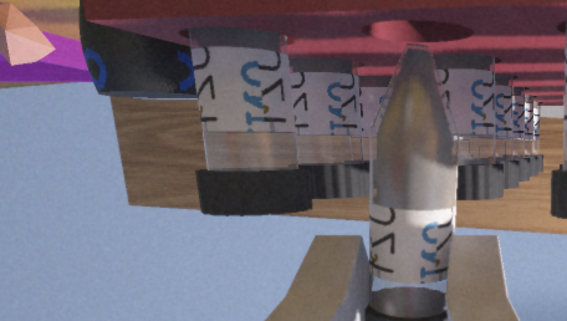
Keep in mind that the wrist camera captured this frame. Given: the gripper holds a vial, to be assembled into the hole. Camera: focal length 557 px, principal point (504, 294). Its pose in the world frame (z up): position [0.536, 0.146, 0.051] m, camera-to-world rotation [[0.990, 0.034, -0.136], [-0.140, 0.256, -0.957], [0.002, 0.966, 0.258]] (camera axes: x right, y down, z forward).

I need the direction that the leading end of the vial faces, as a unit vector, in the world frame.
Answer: [0.10, 0.07, -0.99]

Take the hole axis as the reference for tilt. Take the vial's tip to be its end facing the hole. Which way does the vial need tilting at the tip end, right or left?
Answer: Left

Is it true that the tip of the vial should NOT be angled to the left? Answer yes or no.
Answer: no

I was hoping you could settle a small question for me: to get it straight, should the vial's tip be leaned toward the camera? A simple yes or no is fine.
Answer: No

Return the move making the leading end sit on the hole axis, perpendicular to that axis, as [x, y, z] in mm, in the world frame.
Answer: [0.0, -0.5, 0.0]

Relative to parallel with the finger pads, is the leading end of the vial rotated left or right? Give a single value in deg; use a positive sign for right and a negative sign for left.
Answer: 4.9
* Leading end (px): (417, 45)
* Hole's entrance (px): (418, 32)
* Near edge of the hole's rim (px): (417, 20)
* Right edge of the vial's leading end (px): (429, 46)
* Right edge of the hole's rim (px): (473, 33)
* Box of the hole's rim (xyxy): [360, 20, 474, 42]
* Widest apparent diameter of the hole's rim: 113 px
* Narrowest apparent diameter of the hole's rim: 22 px
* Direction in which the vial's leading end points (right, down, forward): [0.08, -0.94, -0.33]
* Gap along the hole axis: 2.2 mm
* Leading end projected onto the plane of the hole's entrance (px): (417, 31)
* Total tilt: 6.7 deg
